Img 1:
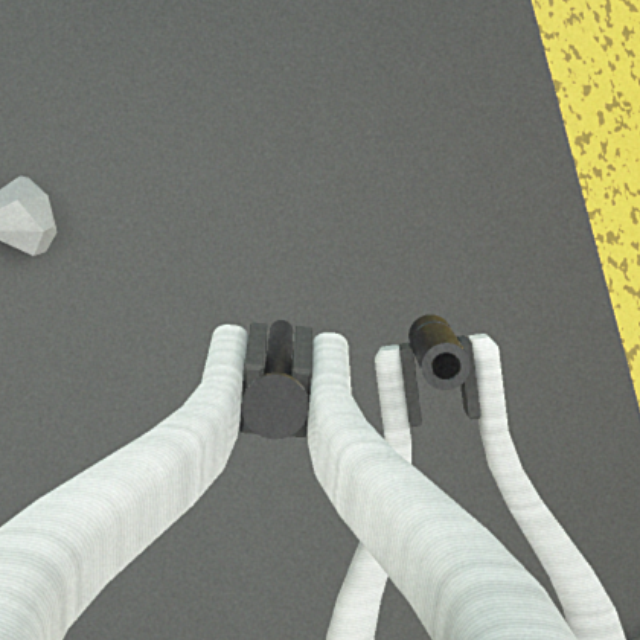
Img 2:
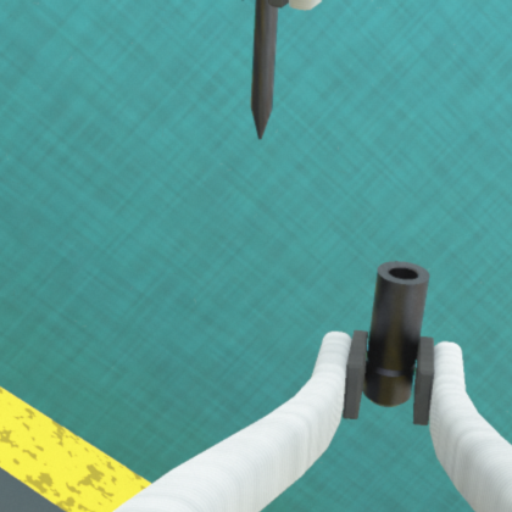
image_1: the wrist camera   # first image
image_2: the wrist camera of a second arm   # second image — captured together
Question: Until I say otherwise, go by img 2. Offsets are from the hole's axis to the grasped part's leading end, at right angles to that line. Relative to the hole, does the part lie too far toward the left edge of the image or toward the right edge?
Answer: It lies too far toward the left edge.
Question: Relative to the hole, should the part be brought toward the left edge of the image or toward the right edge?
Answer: It should be brought toward the right edge.
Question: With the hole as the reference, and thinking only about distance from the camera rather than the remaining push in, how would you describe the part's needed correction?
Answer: Closer to the camera
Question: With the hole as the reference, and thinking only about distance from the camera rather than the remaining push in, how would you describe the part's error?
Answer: Further from the camera than the target
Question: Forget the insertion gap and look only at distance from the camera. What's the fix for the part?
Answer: Move it toward the camera.
